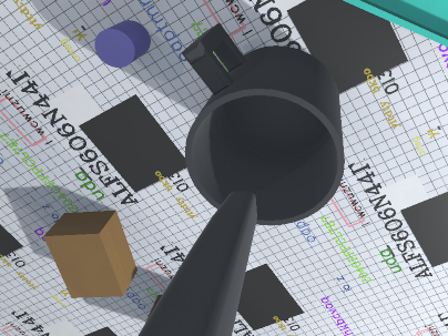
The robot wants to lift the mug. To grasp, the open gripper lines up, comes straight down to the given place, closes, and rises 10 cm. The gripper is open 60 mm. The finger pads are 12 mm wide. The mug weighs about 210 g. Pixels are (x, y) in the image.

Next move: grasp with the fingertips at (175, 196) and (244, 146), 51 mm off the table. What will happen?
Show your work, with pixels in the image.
Way in: clear.
The fingers overlap it by 24 mm from their tips.
Width at the pads: 4 mm
Once gripped, the pads press on it head-on.
Weight: about 210 g
Center of mass: (269, 116), 41 mm horizontally from the middle of where it's gripped
The pads can hold that.
Answer: It's held firmly, and lifts cleanly.
